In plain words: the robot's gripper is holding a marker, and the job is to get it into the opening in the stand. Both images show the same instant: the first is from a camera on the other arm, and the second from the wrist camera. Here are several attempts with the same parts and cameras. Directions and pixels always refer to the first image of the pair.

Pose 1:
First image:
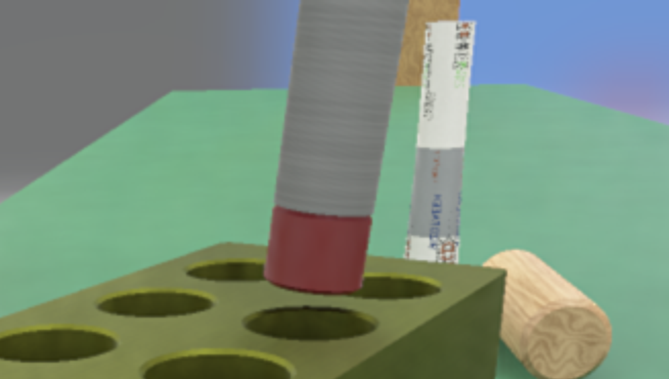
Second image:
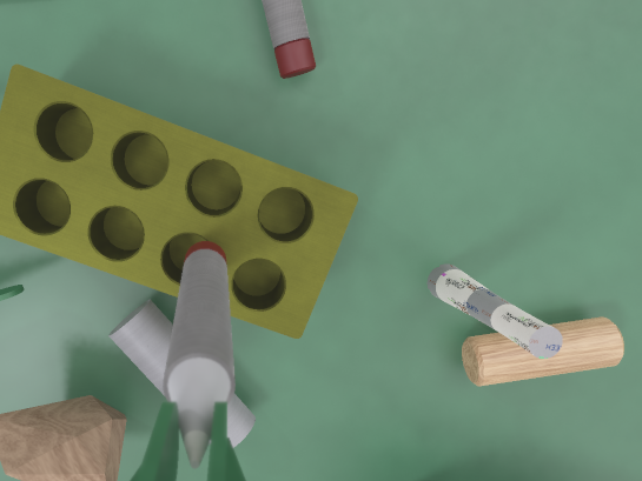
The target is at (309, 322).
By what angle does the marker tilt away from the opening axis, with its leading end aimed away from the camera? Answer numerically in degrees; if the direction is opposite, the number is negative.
-2
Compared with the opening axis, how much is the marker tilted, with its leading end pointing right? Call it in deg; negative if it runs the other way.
-6
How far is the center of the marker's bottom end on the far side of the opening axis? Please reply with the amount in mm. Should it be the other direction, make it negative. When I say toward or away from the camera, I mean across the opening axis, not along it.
7.8
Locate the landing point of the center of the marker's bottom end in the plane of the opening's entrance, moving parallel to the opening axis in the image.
(310, 311)

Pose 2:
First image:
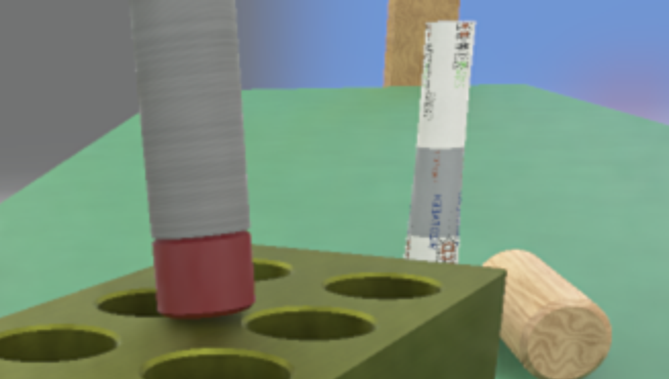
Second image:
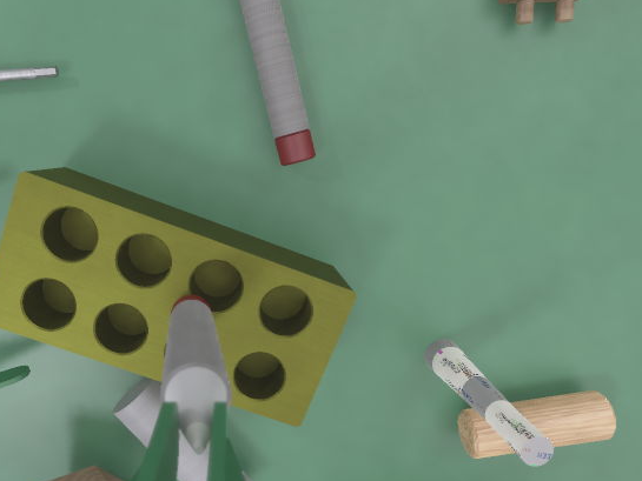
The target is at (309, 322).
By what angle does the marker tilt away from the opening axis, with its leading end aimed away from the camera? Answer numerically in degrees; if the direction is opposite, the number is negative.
-6
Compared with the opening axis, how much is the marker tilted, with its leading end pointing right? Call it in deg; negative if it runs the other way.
5
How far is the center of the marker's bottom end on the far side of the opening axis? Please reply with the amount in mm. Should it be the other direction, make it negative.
3.0
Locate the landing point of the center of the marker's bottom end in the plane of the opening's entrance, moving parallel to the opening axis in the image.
(206, 317)

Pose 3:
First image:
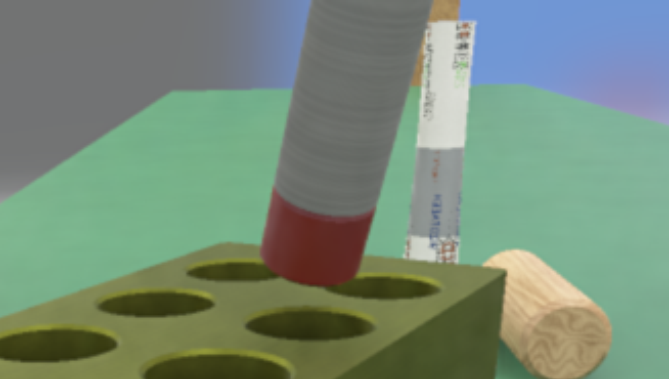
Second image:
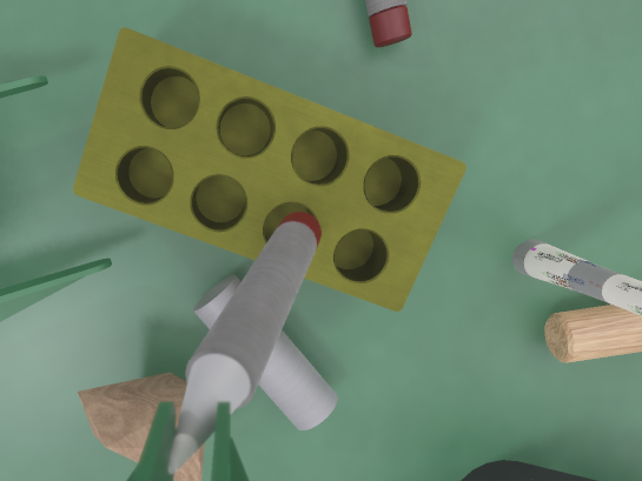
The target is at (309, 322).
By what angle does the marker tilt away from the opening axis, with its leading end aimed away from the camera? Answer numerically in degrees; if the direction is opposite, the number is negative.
17
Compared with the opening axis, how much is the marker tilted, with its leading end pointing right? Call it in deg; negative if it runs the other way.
-10
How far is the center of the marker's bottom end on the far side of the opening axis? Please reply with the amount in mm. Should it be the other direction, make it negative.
2.9
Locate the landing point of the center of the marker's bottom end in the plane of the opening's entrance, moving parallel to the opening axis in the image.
(306, 318)

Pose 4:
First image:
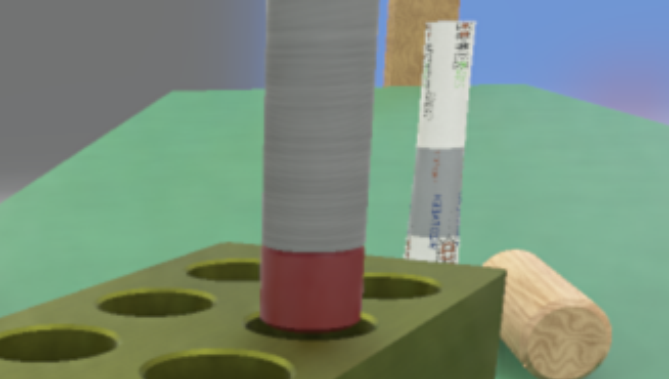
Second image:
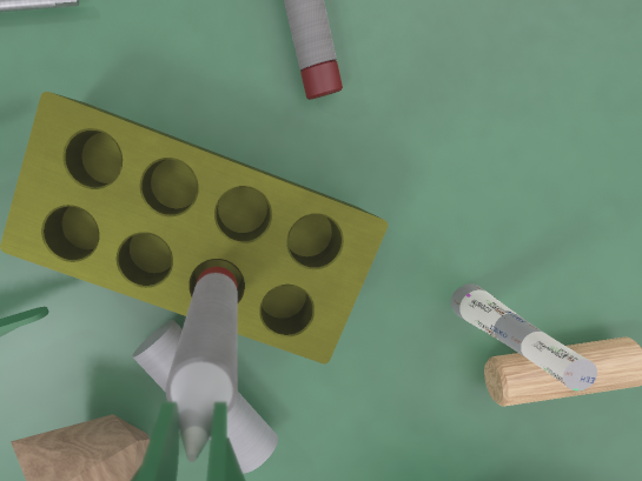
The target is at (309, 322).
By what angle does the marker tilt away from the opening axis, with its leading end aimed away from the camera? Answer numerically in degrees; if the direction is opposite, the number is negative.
0
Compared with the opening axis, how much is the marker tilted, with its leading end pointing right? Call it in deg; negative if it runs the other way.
0
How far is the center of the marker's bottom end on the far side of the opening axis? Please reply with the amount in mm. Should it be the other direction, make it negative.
0.0
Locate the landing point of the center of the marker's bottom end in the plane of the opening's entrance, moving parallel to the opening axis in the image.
(309, 322)
